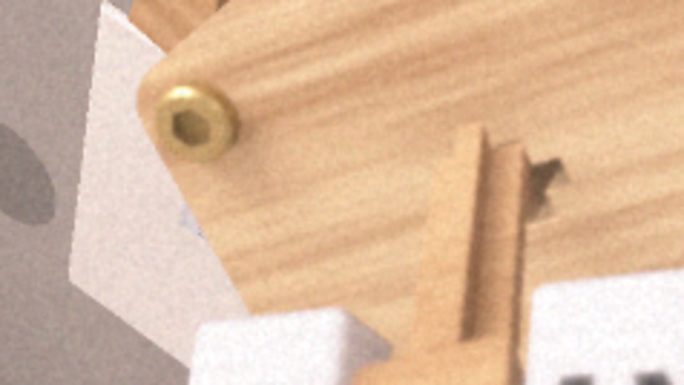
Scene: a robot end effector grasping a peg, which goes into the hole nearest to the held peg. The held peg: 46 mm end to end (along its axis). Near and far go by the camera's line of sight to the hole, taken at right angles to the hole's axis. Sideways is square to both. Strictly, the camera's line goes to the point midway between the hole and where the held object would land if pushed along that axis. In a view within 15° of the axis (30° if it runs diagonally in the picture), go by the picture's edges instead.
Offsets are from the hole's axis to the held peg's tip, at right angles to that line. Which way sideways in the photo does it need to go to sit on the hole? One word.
right
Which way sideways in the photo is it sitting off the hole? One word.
left
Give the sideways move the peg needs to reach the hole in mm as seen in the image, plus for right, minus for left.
+4 mm
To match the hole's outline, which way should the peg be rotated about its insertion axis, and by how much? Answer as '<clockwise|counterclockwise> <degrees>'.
counterclockwise 9
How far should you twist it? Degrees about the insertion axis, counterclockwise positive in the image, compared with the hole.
+9
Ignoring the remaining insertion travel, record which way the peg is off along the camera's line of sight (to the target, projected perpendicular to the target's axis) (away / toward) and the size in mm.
Toward, 2 mm
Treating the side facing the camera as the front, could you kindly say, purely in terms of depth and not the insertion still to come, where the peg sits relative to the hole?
In front of it
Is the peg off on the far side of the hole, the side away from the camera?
No
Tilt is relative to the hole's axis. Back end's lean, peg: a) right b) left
a
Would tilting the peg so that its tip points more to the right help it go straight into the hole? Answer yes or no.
yes
